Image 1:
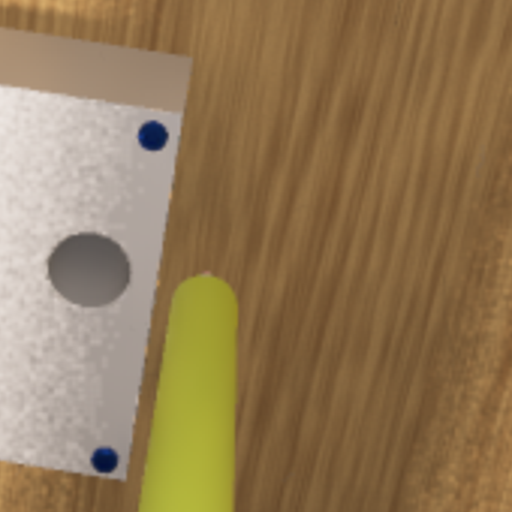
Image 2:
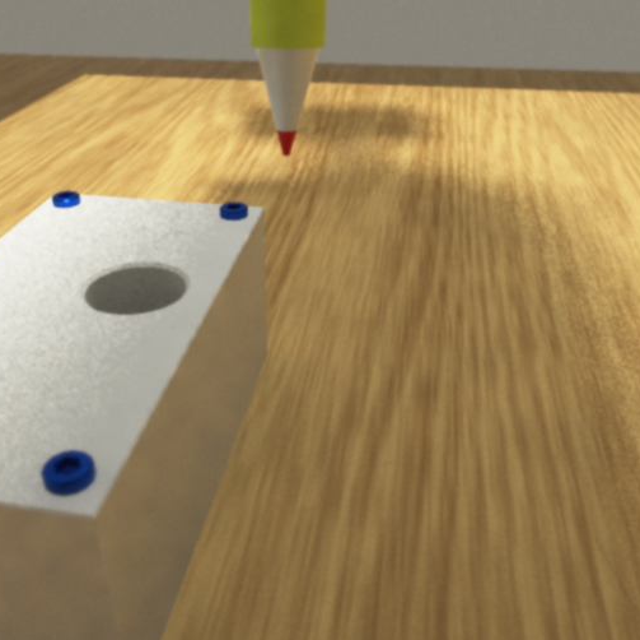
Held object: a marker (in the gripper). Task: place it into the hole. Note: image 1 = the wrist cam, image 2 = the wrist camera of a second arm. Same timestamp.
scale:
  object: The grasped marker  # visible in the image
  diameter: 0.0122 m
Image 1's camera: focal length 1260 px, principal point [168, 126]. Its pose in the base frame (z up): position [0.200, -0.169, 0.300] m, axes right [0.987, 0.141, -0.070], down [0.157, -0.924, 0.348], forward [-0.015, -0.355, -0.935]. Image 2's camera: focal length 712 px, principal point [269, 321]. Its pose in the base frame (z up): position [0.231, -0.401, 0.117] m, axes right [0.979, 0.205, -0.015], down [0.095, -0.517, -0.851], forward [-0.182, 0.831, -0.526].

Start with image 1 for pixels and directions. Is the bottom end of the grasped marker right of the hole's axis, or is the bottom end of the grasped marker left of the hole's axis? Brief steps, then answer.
Leading end at [207, 273], hole at [88, 272]
Gap along the axis ≈ 20.4 mm
Pushed straight in, it lands at [211, 229]
Its miss has a component of 112.4 px right
Scale that way ≈ 4.65 px/mm
Offset = 112.4 / 4.65 = 24.2 mm
Answer: right

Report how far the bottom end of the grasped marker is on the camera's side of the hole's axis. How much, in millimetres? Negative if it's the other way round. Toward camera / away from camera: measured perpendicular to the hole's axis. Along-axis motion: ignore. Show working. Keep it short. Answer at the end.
Image 1: leading end at [207, 273], hole at [88, 272]
Image 2: leading end at [286, 155], hole at [135, 286]
Let g be the gap along the axis, d the offset away from image 1's camera, and s the offset to the right in image 1
s ≈ 24.2 mm
In image 1 it looks -6.0 mm out along the axis: 0.47 g + 0.88 d - 0.08 s = -6.0
In image 2 it looks 19.5 mm out along the axis: 0.88 g - 0.42 d - 0.21 s = 19.5
Solving: g = 20.5 mm, d = -15.6 mm
Answer: 15.6

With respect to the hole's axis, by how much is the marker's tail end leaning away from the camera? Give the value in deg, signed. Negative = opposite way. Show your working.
Leading end at [207, 273]
50 mm back along its center line: [197, 380]
If it were straight, that would be at [194, 416]
The difference has a component of 33.9 px towards the camera
At about 5.39 px/mm, that's 33.9 / 5.39 = 6.3 mm
Its tail end leans asin(6.3 / 50) = 7° that way, so its leading end points away from the camera
Answer: -7
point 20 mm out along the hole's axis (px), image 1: [75, 317]
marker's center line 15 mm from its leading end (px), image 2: [287, 63]
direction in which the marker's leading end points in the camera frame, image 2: [0.00, 0.91, 0.41]
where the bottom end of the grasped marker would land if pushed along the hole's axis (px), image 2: [286, 260]

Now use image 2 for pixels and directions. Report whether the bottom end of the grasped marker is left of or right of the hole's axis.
right
